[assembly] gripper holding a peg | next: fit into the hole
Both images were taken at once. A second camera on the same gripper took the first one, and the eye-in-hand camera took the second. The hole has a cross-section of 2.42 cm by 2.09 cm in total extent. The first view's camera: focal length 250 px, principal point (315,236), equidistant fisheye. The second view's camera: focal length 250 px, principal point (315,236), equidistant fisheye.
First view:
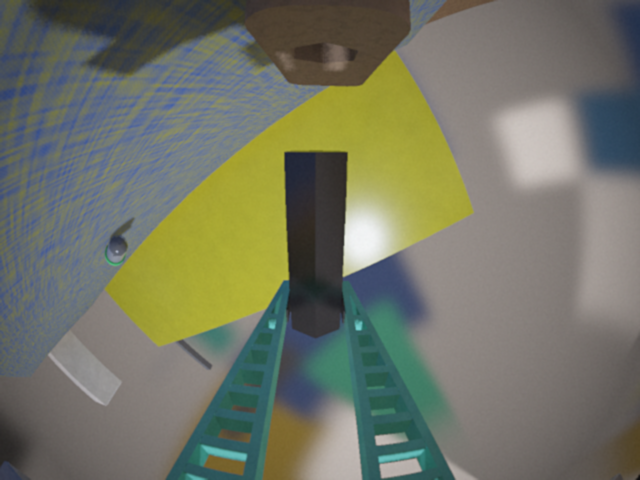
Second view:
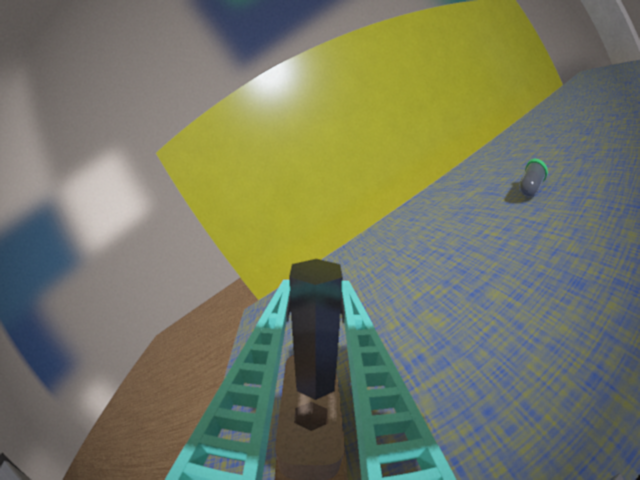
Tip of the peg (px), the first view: (316,150)
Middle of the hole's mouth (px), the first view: (324,54)
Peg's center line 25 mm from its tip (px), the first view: (315,221)
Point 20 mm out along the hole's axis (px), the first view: (322,110)
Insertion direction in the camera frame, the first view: [0.02, -0.91, -0.41]
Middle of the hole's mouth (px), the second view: (311,415)
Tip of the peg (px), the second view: (315,383)
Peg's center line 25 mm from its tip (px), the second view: (315,352)
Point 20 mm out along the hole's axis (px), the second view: (311,398)
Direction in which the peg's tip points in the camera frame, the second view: [0.00, 0.95, 0.32]
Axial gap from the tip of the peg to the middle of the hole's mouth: 33.7 mm
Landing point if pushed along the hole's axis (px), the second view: (314,415)
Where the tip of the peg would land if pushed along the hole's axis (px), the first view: (318,54)
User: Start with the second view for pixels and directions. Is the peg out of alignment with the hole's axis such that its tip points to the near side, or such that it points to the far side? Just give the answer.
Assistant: Far side
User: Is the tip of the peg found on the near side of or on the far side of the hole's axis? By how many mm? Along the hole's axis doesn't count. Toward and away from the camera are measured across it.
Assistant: 0.2 mm to the far side
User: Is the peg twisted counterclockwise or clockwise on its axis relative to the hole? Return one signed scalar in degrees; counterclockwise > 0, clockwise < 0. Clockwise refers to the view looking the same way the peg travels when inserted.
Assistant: -1.0
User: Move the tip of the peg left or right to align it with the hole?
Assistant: Left
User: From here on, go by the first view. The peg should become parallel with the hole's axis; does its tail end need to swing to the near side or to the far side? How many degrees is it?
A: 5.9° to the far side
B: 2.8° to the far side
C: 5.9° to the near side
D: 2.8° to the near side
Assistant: B
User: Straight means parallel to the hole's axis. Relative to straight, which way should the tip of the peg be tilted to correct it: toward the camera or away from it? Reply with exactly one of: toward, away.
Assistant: toward
